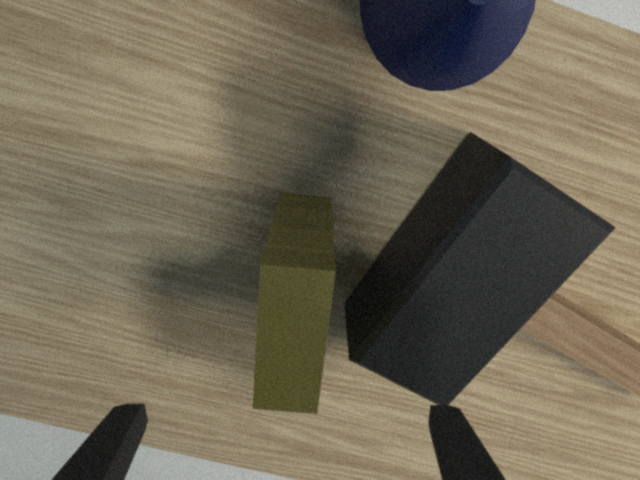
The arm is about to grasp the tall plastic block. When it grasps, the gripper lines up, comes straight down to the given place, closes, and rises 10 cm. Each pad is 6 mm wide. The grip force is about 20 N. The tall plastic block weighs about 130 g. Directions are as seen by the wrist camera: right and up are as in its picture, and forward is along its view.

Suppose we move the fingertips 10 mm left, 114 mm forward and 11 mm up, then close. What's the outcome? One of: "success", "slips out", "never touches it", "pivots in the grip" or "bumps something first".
success

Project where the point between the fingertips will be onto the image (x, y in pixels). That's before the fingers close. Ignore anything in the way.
(284, 295)
